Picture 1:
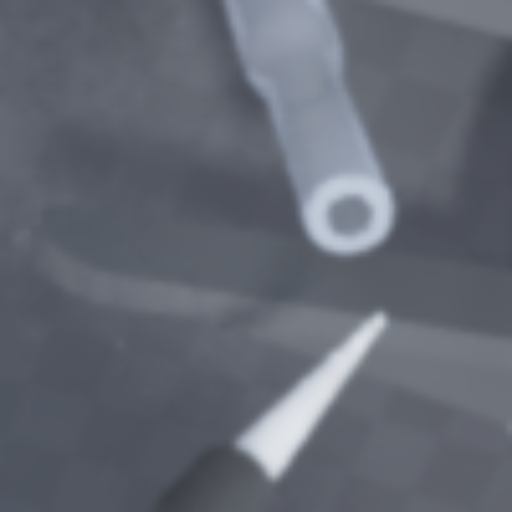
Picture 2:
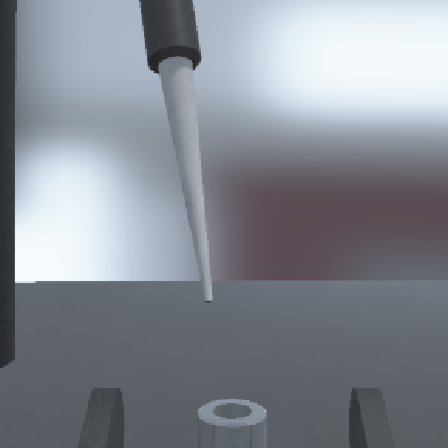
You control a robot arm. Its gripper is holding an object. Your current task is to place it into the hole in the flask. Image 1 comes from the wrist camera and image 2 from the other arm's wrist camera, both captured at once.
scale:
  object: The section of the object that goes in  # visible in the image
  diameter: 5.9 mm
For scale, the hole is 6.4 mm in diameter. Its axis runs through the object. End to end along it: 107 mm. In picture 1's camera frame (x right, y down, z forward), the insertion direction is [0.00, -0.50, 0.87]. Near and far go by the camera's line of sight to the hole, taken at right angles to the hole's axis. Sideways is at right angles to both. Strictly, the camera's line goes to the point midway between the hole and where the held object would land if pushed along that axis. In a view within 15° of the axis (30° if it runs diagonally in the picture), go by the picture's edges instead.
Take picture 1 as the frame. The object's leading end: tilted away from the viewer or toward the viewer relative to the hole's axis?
away

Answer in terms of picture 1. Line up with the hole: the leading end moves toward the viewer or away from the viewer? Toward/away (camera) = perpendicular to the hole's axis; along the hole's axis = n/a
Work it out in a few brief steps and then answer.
Picture 1: leading end at (379, 319), hole at (349, 215)
Picture 2: leading end at (208, 301), hole at (232, 410)
Let g be the gap along the axis, d the offset away from picture 1's camera, and s the offset to the right in picture 1
s ≈ -0.8 mm
In picture 1 it looks 13.0 mm out along the axis: 0.48 g + 0.88 d = 13.0
In picture 2 it looks 16.5 mm out along the axis: 0.93 g - 0.26 d - 0.27 s = 16.5
Solving: g = 18.8 mm, d = 4.5 mm
=> toward
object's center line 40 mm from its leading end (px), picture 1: (245, 471)
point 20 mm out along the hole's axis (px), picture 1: (377, 291)
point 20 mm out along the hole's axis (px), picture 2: (233, 290)
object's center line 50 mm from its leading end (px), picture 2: (169, 25)
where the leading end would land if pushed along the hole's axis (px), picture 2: (208, 416)
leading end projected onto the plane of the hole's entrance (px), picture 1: (354, 246)
